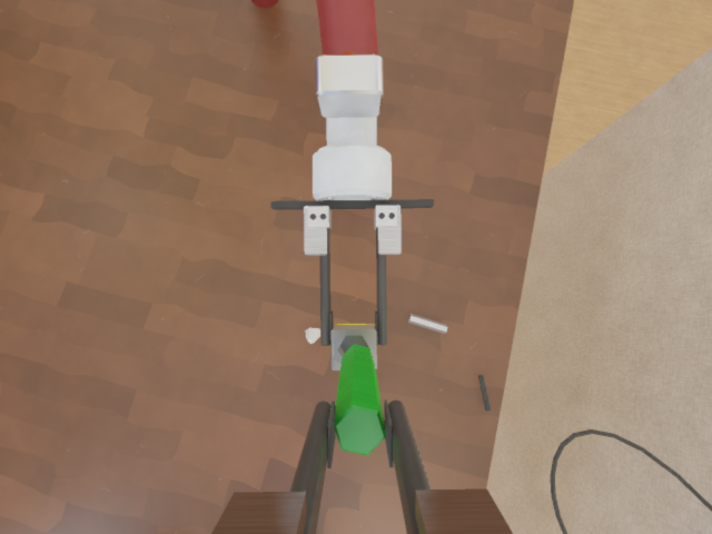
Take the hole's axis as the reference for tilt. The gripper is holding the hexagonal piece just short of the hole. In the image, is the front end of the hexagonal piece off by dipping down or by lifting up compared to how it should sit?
up
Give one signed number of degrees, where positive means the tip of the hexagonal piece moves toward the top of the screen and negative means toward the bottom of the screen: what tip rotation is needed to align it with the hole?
-2
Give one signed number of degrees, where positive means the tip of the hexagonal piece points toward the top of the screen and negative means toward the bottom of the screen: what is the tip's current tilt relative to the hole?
2
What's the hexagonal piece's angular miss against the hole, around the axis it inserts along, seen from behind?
14 degrees clockwise
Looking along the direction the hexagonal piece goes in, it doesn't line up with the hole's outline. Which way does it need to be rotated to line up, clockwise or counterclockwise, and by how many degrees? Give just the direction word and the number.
counterclockwise 14
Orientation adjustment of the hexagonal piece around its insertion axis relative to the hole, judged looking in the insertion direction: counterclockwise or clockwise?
counterclockwise
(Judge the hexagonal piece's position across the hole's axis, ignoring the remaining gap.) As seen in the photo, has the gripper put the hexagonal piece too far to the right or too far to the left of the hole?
It has put it too far to the right.
